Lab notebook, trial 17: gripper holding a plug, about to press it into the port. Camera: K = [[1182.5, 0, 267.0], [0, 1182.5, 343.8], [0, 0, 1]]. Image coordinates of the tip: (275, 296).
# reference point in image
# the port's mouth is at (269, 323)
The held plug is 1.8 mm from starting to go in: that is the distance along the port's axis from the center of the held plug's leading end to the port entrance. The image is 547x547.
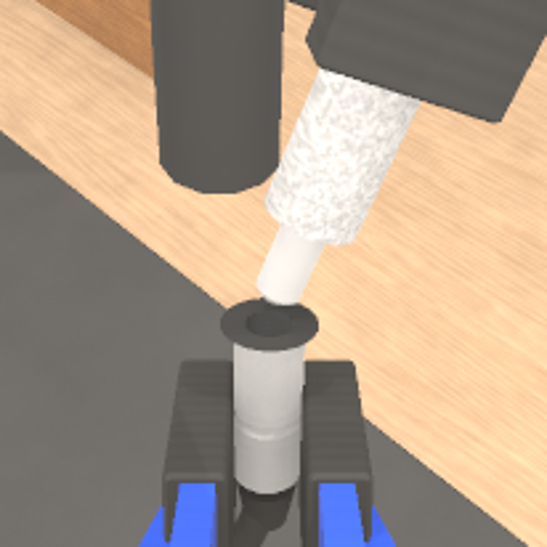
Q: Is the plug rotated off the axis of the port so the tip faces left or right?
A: Left
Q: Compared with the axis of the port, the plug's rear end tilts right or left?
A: Right
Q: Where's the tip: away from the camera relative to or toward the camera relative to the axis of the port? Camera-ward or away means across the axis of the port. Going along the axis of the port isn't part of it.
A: Away
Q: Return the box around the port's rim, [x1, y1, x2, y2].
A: [245, 310, 294, 337]
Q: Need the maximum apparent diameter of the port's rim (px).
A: 49 px
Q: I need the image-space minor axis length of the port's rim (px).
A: 27 px
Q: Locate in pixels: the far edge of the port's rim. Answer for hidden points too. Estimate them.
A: (269, 310)
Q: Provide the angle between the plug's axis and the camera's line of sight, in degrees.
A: 62.2 degrees
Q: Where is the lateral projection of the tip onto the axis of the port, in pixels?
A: (269, 310)
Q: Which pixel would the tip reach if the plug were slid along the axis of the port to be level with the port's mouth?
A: (274, 309)
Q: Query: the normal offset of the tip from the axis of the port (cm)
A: 0.3 cm
